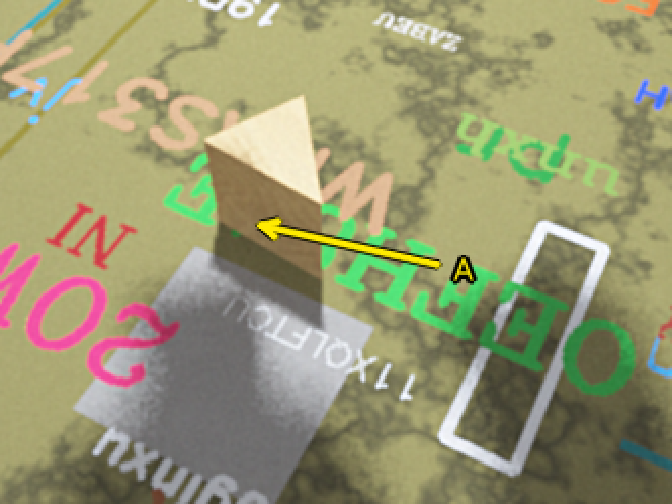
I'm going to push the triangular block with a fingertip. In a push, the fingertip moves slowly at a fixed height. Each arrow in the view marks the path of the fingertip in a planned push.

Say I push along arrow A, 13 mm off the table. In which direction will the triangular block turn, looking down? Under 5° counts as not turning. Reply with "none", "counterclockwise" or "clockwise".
clockwise
